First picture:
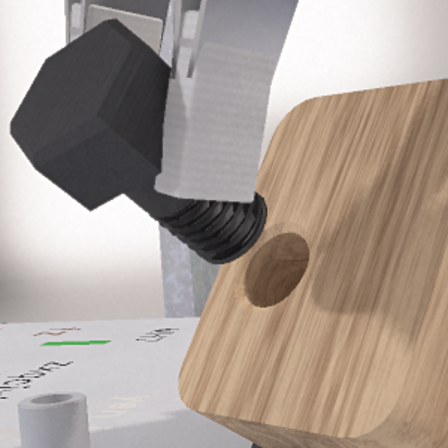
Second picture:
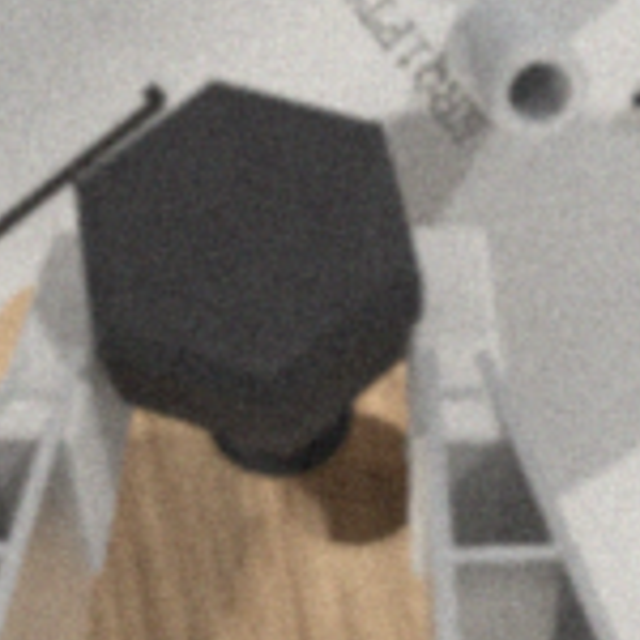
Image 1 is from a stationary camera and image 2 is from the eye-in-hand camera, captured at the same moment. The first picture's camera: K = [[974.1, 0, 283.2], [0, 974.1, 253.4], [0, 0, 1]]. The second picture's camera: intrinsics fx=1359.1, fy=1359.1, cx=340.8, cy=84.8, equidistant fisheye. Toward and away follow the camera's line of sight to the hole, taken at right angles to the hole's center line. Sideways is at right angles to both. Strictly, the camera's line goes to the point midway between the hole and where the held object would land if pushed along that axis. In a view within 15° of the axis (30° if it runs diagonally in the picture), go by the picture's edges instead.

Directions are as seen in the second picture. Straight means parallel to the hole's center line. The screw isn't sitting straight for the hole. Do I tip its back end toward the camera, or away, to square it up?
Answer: Away

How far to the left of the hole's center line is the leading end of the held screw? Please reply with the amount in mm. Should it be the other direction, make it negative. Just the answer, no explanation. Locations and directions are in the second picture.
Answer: +10.3

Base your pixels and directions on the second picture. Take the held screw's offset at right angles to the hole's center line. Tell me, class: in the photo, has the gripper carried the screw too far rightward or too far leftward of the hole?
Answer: It has carried it too far leftward.

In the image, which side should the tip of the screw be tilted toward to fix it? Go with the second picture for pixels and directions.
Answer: Left

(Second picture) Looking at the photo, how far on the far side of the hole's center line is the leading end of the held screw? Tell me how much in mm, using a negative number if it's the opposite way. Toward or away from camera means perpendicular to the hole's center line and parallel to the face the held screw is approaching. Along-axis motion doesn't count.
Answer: +0.1

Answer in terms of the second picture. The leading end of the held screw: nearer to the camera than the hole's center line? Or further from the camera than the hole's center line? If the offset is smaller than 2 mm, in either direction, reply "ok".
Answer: ok
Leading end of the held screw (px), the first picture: [233, 229]
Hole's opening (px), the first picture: [270, 265]
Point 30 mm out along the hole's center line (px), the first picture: [189, 206]
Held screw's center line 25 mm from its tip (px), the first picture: [163, 167]
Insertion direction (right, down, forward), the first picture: [0.62, 0.47, 0.63]
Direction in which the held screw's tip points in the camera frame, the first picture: [0.55, 0.50, 0.67]
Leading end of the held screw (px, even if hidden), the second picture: [280, 409]
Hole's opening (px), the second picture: [354, 472]
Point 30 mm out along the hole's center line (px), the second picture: [363, 393]
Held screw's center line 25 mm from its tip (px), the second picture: [265, 337]
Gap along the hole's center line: 23.3 mm
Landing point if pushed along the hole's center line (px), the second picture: [282, 469]
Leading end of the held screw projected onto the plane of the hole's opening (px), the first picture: [296, 275]

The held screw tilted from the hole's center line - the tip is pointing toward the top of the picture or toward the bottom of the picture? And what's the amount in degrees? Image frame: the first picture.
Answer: 3.7° down

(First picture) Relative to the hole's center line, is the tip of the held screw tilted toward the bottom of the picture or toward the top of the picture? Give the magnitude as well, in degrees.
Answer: 3.7° down
